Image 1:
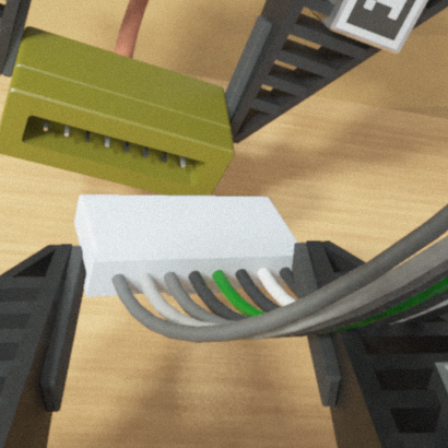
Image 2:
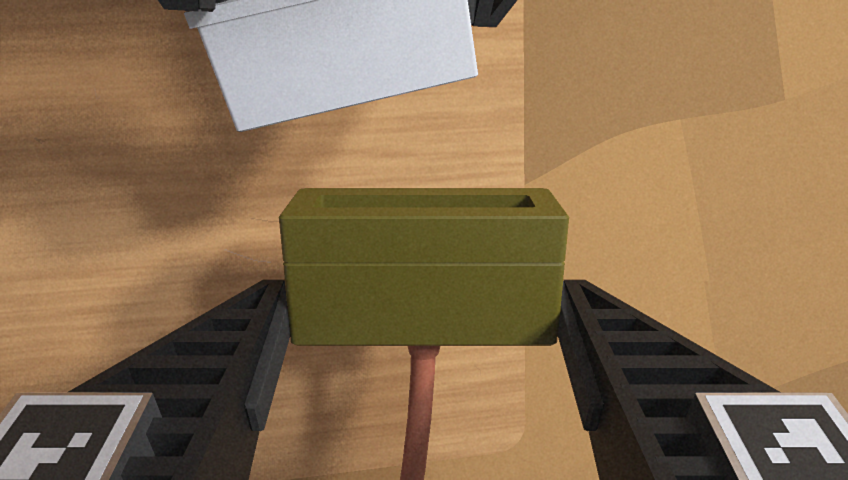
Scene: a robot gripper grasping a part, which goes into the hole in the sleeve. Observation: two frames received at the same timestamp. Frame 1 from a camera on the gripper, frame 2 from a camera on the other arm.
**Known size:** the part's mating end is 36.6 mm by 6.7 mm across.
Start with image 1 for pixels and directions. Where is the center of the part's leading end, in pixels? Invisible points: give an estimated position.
(176, 209)
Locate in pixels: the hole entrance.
(116, 153)
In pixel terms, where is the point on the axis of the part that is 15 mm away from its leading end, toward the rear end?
(201, 265)
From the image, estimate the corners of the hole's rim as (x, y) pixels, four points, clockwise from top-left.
(28, 114), (207, 163), (194, 187), (20, 142)
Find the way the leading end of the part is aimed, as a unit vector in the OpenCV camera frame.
[-0.31, -0.59, 0.75]
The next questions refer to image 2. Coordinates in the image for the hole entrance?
(424, 201)
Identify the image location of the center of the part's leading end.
(357, 98)
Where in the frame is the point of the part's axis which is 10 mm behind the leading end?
(340, 31)
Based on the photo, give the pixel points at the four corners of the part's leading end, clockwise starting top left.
(242, 119), (469, 66), (479, 77), (236, 133)
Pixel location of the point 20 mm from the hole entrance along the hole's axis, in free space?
(424, 80)
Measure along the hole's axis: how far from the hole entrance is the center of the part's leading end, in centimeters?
1.79 cm
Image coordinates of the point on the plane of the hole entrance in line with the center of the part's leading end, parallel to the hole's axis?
(362, 210)
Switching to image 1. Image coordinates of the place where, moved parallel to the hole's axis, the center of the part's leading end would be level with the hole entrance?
(172, 147)
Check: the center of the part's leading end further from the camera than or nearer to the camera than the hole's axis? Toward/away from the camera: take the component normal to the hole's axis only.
Nearer
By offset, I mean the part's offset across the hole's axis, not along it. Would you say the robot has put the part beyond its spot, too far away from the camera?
No
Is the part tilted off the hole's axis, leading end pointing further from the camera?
Yes
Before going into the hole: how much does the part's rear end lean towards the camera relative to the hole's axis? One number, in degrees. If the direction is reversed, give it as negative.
+6
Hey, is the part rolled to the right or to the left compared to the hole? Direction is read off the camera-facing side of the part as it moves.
Left
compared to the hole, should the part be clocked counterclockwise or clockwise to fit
clockwise
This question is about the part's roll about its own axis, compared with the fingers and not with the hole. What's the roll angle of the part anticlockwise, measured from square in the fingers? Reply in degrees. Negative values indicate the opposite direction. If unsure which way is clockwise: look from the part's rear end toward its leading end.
-15
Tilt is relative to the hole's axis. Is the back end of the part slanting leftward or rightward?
It slants rightward.
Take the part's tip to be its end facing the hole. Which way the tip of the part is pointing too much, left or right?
It points too much to the left.
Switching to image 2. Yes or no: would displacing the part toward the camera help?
No
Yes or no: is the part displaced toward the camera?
Yes
